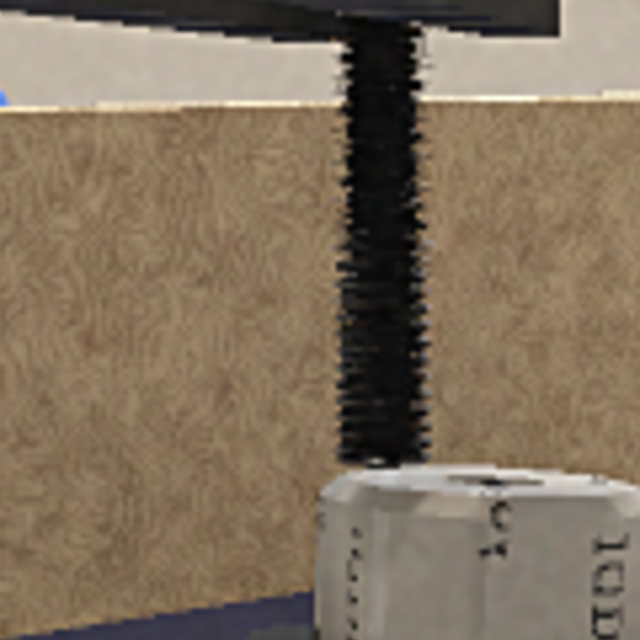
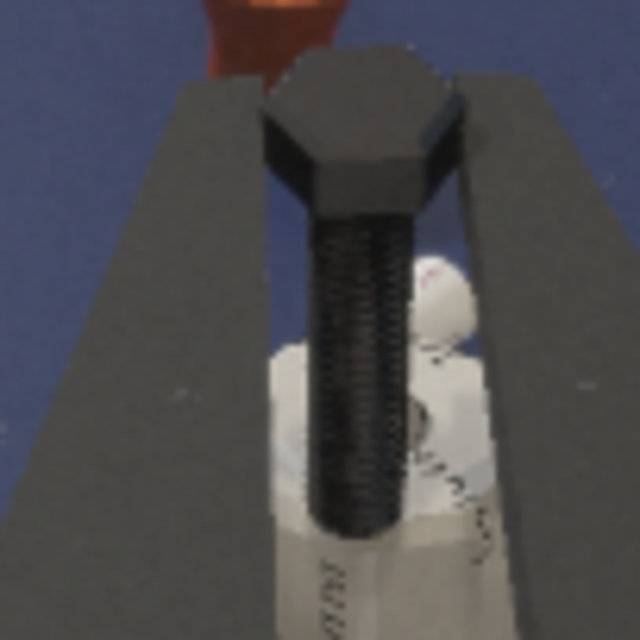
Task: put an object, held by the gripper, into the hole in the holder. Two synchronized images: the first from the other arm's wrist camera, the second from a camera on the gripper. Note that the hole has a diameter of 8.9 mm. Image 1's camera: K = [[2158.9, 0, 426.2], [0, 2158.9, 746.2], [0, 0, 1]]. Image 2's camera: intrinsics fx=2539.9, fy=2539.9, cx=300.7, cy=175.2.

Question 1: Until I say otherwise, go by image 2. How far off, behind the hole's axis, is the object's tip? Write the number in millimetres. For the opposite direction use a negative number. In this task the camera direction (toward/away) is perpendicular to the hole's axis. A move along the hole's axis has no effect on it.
-13

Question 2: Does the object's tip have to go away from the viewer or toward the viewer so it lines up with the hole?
away

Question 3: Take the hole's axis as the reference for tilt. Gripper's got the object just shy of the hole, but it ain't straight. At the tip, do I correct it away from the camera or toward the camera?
Toward

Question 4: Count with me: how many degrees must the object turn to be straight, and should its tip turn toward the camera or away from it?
4.2 degrees, toward the camera.
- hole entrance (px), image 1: (491, 480)
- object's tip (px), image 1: (382, 461)
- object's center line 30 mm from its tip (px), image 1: (381, 63)
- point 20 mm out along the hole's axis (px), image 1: (503, 234)
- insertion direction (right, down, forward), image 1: [-0.04, 0.98, 0.22]
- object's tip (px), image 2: (355, 505)
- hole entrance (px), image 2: (378, 421)
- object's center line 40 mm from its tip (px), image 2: (363, 98)
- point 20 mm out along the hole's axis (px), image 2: (381, 225)
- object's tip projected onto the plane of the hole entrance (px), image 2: (355, 525)
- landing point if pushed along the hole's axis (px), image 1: (381, 487)

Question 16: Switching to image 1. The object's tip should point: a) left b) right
a
